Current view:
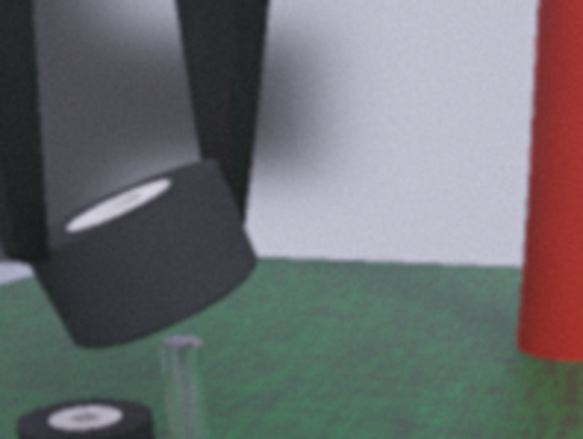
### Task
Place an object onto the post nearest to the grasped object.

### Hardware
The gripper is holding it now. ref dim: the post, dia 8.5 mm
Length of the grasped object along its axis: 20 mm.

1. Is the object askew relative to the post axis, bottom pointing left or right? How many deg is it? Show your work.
Bottom at x=167, y=300
20 mm back along its center line: x=119, y=206
If it were straight, that would be at x=157, y=197
The difference has a component of 38.6 px left
At about 5.23 px/mm, that's 38.6 / 5.23 = 7.4 mm
Its back end leans asin(7.4 / 20) = 22° that way, so its bottom points right
=> right, 22 deg
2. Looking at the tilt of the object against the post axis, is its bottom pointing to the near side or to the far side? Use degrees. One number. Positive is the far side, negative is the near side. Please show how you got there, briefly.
If it were straight, the object would be seen about 80° from end-on
It's seen about 77° from end-on
Its back end leans 80 - 77 = 3° to the near side, so its bottom points to the far side
=> 3
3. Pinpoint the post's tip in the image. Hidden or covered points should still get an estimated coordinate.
x=180, y=339
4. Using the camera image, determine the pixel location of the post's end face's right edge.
x=197, y=338
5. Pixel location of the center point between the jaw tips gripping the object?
x=138, y=245
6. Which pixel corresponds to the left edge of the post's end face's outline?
x=163, y=340
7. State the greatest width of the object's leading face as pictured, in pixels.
203 px
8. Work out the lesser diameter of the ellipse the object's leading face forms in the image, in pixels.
49 px
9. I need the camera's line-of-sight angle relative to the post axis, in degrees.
77 deg
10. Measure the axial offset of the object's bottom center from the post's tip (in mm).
7.7 mm
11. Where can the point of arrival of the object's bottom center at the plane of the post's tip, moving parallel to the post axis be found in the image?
x=170, y=337
